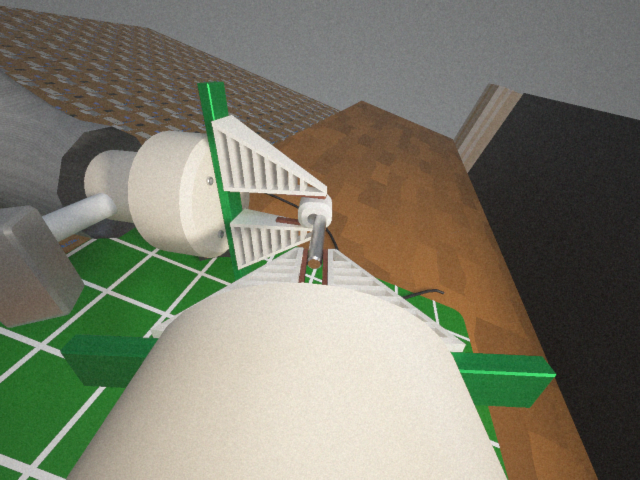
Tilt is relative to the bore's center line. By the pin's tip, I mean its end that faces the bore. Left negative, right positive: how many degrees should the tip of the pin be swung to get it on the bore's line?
-2°
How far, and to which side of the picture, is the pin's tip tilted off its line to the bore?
2° to the right
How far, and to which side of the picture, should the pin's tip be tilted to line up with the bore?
2° to the left
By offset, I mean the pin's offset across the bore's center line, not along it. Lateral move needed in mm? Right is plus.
-3.8 mm
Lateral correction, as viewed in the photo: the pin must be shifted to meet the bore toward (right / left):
Left
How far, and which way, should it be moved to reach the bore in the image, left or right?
3.8 mm left
